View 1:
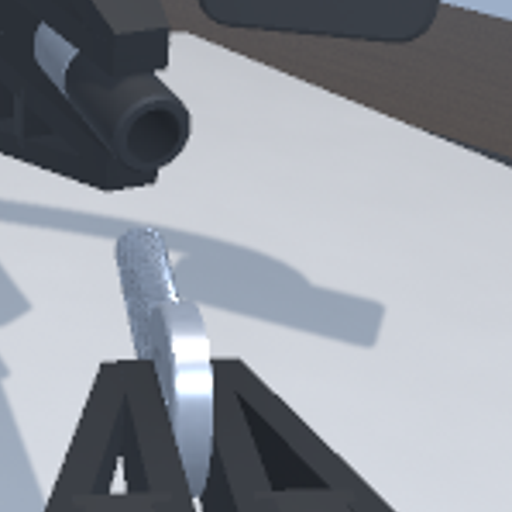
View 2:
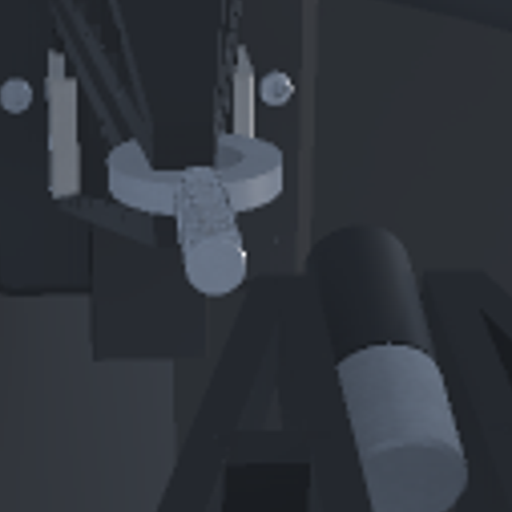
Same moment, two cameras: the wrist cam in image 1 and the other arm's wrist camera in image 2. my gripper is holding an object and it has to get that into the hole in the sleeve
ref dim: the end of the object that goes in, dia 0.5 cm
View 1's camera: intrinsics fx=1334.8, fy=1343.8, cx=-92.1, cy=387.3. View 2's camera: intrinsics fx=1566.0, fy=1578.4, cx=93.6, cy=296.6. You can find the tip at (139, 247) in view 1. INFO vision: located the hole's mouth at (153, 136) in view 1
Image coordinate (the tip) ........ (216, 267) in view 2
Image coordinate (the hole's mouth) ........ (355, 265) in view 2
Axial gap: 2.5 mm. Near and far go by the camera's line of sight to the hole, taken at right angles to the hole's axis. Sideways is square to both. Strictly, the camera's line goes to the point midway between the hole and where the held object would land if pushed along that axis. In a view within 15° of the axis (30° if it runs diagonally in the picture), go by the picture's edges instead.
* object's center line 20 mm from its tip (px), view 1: (168, 371)
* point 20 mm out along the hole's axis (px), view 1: (247, 241)
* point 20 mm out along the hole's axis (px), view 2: (323, 128)
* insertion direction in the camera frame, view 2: [0.01, 0.61, -0.79]
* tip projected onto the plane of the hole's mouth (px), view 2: (218, 286)
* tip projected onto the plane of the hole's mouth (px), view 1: (129, 234)
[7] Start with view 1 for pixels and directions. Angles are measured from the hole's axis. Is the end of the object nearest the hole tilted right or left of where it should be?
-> right
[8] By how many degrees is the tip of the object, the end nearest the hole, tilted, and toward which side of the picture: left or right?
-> 12° to the right
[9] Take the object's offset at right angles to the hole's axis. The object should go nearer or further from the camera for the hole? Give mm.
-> Nearer, 7 mm.
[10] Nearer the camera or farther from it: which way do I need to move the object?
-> Nearer the camera.
